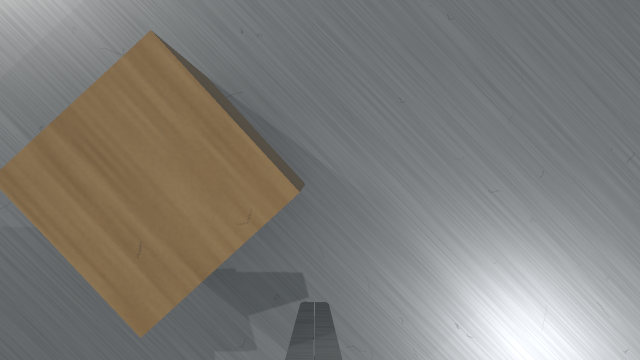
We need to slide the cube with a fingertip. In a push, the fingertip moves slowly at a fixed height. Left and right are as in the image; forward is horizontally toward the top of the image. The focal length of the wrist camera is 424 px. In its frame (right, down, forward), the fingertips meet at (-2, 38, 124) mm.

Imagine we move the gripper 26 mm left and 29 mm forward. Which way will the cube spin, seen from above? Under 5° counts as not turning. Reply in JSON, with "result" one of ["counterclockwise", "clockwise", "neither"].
{"result": "neither"}

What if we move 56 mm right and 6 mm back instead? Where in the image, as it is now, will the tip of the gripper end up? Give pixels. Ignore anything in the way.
(505, 329)
